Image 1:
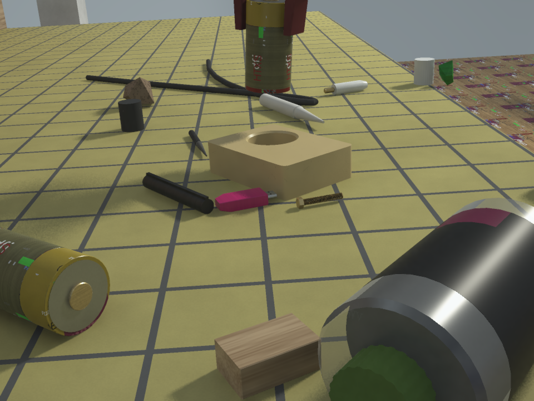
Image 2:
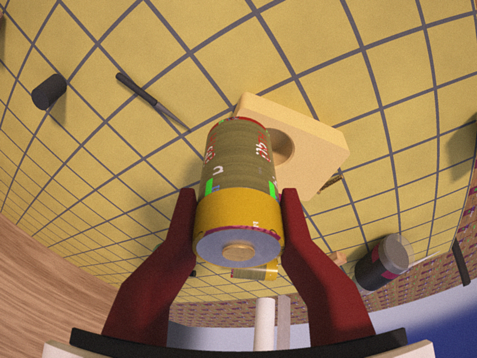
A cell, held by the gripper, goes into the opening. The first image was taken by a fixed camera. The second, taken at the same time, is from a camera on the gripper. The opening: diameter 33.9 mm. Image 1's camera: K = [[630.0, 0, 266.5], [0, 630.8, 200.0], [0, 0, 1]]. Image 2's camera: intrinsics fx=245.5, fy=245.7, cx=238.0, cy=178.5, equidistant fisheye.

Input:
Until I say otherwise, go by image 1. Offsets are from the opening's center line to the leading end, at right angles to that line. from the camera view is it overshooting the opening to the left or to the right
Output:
to the left
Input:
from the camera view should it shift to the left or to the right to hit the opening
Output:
to the right
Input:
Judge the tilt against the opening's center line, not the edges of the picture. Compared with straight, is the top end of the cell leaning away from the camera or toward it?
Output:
Toward
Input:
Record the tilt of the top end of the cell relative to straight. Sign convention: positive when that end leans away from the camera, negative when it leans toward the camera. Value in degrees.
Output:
-2°
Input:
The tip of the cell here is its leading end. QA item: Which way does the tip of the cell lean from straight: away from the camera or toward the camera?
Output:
The tip leans 2° away from the camera.
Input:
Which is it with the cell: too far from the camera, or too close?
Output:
Too far from the camera, 31.7 mm.
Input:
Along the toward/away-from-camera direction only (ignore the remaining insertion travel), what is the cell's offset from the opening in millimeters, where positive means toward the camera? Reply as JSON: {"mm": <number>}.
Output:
{"mm": -31.7}
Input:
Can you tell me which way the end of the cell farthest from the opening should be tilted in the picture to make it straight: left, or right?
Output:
Left
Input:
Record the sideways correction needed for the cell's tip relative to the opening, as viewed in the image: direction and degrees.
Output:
Right, 4°
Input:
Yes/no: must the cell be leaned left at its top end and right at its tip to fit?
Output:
yes
